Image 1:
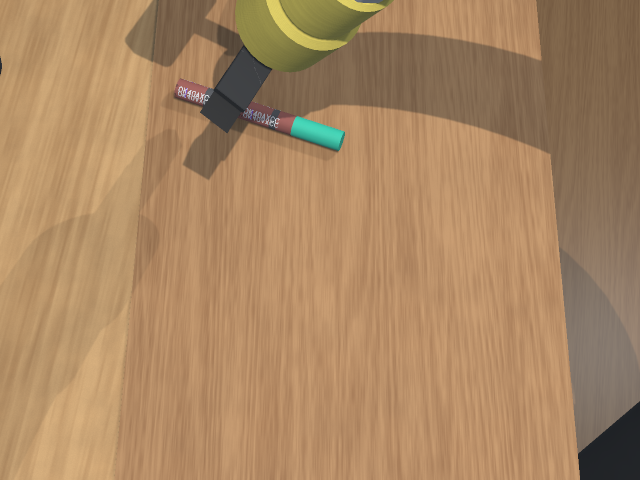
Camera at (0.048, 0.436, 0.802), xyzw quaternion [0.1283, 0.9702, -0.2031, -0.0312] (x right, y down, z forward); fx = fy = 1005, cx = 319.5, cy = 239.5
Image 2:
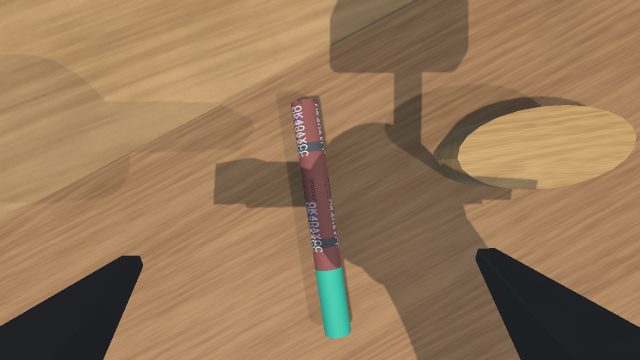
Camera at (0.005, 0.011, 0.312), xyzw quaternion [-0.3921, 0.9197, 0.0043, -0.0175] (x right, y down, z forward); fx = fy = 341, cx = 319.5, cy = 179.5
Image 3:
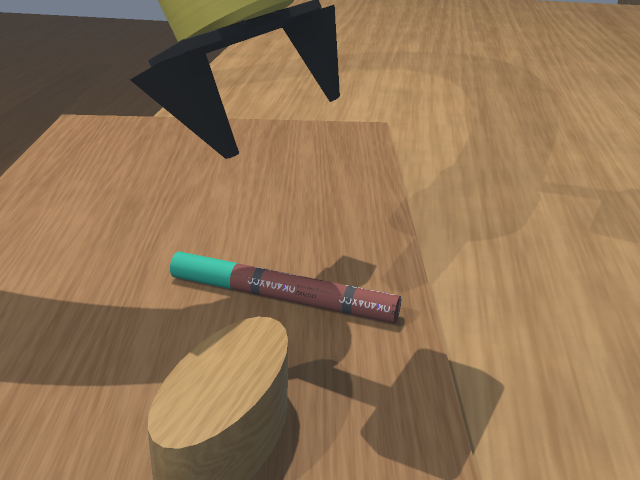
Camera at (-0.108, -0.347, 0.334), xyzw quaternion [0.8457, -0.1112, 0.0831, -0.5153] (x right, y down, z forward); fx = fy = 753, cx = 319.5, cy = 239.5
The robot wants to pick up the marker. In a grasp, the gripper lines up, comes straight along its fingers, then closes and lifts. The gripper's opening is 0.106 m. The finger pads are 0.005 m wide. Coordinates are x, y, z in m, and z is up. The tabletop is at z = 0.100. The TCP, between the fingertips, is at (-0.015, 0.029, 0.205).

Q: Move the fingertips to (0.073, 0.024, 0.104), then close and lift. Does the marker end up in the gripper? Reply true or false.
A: false
